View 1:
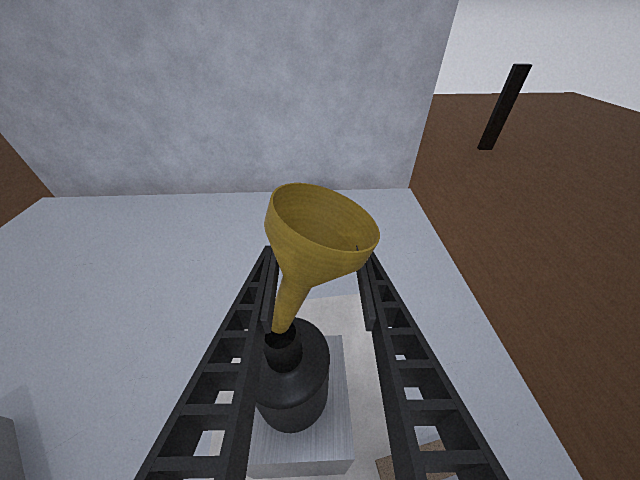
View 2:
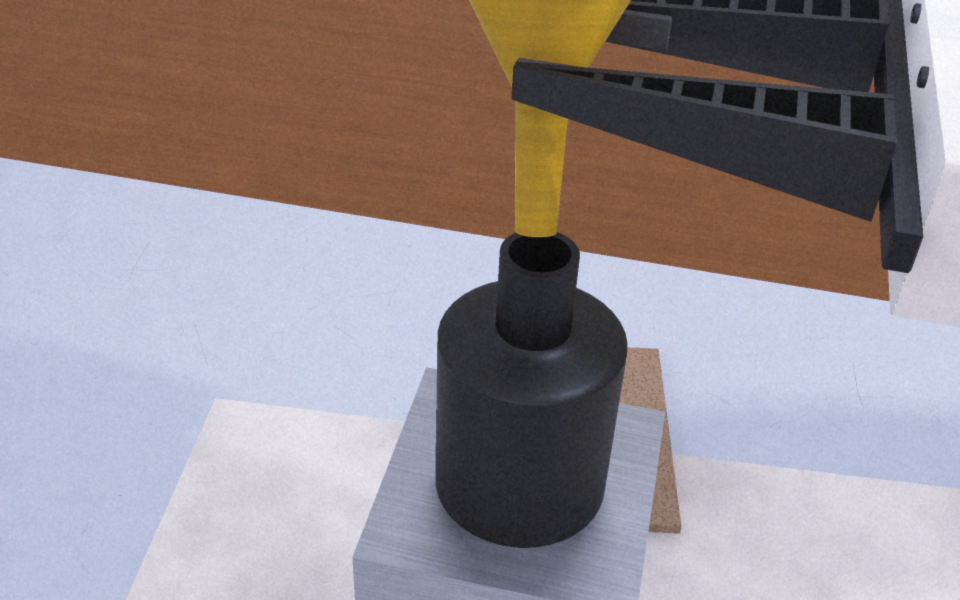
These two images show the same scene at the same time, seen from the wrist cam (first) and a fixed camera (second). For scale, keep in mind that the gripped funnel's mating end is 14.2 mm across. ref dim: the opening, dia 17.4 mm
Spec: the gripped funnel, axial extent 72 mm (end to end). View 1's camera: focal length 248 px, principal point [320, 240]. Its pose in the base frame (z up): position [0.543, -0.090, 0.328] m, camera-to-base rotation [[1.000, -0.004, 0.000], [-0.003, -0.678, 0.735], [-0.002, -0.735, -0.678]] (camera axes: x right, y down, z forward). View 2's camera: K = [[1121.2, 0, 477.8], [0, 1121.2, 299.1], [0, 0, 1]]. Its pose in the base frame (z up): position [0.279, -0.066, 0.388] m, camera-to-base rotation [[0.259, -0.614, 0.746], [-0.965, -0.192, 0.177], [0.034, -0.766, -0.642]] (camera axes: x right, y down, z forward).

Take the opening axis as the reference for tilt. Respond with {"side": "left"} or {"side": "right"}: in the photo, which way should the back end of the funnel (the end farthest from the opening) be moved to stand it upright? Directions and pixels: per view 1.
{"side": "left"}

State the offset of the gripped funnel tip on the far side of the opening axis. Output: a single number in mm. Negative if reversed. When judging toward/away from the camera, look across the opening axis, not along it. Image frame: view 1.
2

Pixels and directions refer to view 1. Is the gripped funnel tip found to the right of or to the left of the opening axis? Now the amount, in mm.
1 mm right

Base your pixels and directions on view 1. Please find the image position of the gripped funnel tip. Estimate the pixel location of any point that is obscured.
[278, 323]

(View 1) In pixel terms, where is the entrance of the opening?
[279, 332]

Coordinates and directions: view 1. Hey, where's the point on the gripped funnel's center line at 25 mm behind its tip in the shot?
[291, 293]

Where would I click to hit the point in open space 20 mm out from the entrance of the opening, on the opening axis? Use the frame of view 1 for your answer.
[275, 313]

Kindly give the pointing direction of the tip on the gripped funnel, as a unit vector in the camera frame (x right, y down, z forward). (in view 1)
[-0.34, 0.75, 0.57]

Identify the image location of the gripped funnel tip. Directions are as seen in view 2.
[535, 231]

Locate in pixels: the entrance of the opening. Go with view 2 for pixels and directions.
[539, 252]

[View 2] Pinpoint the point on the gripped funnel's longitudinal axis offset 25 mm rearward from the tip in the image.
[540, 140]

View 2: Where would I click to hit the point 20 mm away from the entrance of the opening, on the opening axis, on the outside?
[545, 192]

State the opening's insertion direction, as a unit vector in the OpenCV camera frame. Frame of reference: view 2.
[-0.03, 0.77, 0.64]

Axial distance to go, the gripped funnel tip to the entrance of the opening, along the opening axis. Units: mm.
7 mm

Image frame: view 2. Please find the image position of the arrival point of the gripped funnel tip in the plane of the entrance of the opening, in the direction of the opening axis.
[533, 251]

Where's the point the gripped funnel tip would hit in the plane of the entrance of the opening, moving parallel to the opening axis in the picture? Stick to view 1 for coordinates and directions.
[280, 329]

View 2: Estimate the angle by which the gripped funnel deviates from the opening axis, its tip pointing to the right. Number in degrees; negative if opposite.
1.8
